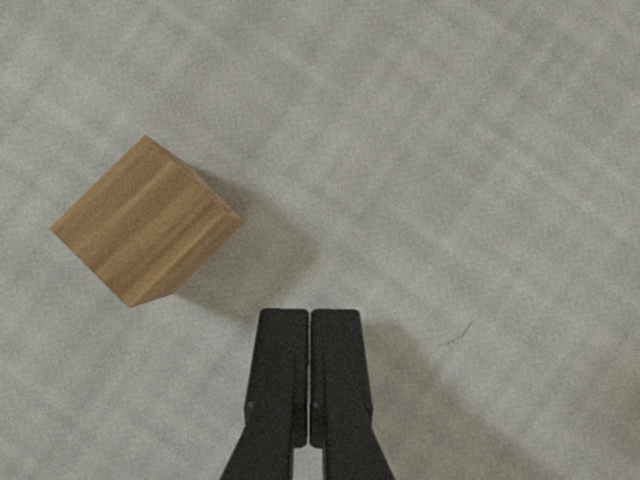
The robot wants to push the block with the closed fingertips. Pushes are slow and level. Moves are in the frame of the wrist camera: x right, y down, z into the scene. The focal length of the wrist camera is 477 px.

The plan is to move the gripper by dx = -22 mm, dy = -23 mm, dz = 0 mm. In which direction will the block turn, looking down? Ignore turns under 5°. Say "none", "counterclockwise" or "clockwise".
counterclockwise

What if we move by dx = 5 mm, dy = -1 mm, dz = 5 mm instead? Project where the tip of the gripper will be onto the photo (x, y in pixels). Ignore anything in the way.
(330, 321)
